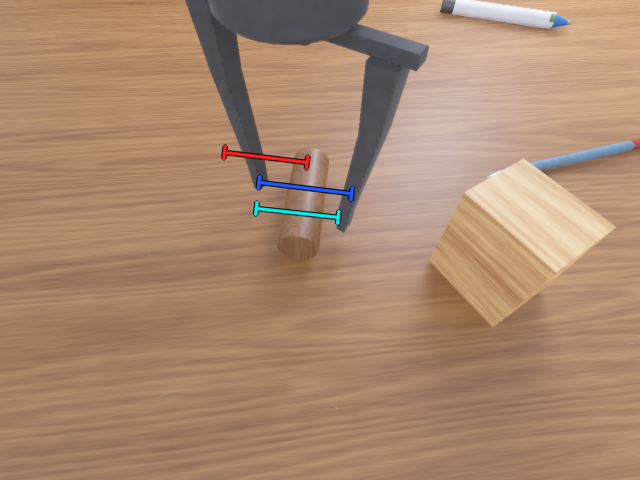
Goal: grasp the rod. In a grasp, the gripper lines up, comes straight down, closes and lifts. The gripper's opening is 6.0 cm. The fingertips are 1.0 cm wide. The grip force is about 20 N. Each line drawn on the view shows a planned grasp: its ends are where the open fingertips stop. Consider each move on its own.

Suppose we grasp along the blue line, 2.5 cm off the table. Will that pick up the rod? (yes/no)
no

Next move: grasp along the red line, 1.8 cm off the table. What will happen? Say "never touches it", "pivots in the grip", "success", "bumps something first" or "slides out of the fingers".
bumps something first
